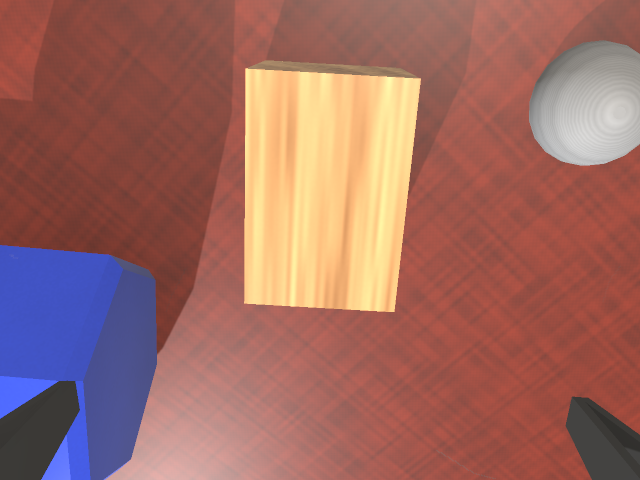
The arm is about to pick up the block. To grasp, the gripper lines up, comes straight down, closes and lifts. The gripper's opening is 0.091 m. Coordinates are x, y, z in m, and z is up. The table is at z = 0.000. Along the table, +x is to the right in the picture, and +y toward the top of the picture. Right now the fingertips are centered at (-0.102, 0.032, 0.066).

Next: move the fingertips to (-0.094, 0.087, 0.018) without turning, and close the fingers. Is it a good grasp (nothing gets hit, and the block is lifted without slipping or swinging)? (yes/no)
yes
